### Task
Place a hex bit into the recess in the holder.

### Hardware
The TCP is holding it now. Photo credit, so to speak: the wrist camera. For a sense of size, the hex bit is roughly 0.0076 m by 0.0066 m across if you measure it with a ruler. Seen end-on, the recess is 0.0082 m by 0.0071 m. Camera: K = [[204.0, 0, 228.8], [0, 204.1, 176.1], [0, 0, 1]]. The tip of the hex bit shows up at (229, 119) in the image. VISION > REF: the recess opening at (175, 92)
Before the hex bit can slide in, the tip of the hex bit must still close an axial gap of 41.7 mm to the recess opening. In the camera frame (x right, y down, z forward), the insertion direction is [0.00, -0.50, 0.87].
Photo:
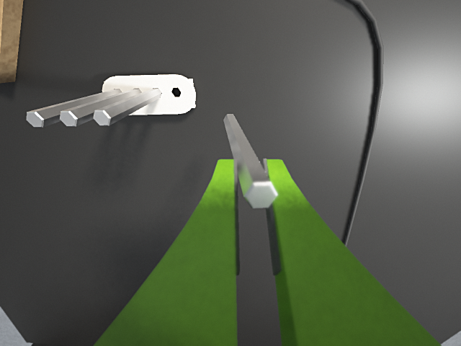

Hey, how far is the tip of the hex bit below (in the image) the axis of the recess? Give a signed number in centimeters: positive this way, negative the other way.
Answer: 0.93

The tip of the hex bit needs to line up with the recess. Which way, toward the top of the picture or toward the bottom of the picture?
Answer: up
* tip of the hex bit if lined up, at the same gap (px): (158, 103)

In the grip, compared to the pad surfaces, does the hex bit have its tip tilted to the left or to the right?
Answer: left
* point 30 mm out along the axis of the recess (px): (164, 99)
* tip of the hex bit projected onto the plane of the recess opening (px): (229, 105)
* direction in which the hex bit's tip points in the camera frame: [-0.08, -0.45, 0.89]
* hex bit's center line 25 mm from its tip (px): (234, 130)

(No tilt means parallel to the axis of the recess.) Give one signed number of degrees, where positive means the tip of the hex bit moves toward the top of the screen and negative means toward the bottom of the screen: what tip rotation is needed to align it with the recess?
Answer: 3

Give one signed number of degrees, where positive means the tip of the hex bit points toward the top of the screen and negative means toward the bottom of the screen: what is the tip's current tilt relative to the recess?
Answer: -3
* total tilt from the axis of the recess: 6 degrees
